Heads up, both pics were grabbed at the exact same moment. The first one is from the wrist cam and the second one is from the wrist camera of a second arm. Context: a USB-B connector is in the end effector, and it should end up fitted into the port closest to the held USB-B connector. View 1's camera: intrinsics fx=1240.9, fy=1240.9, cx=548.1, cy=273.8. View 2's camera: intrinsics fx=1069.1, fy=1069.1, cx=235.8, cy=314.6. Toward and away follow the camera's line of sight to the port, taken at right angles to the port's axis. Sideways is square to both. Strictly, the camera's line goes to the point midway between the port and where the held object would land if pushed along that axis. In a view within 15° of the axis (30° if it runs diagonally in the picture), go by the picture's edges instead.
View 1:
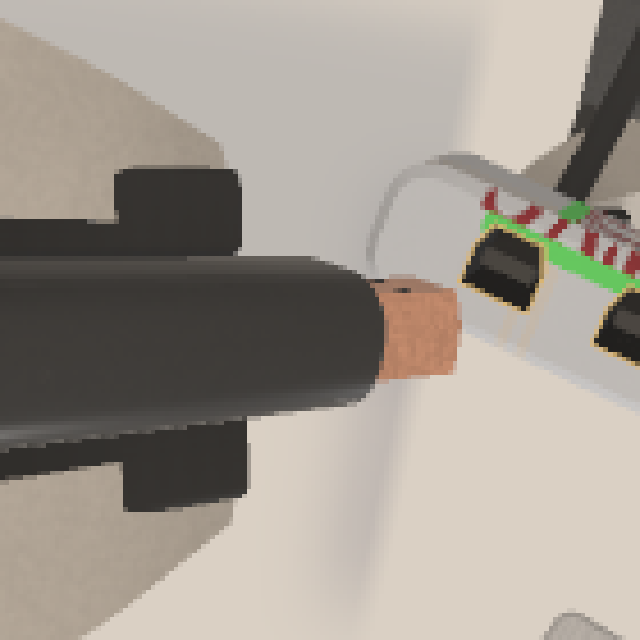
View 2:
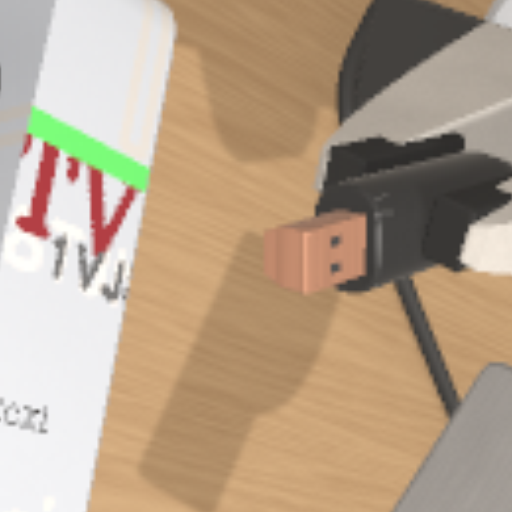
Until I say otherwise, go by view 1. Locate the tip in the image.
[431, 322]
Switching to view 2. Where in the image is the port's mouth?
[99, 163]
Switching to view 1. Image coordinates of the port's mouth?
[506, 266]
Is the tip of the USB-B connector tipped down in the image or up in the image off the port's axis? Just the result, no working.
down
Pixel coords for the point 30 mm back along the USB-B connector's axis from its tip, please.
[136, 341]
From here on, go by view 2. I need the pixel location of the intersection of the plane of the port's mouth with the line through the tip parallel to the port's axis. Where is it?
[98, 162]
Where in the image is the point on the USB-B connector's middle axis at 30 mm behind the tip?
[423, 215]
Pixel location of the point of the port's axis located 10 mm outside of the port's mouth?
[166, 197]
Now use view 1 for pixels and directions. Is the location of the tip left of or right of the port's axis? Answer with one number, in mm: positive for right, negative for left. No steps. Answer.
0
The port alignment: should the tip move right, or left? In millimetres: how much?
0 mm
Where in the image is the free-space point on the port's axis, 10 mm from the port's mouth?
[486, 282]
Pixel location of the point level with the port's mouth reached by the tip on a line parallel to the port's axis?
[506, 265]
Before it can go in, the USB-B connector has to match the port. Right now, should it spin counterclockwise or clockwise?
clockwise
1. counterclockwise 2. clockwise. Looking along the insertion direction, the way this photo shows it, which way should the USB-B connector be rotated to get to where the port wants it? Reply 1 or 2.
2
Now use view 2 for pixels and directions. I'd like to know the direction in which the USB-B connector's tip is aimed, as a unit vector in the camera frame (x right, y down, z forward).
[-0.70, 0.24, -0.68]
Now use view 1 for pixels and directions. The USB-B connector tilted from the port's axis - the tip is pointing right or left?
right
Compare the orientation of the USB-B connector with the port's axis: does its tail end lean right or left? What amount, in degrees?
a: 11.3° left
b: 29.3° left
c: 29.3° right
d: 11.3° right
b
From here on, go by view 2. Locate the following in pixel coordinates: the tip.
[284, 258]
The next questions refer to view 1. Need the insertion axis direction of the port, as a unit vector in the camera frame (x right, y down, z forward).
[0.18, -0.17, 0.97]
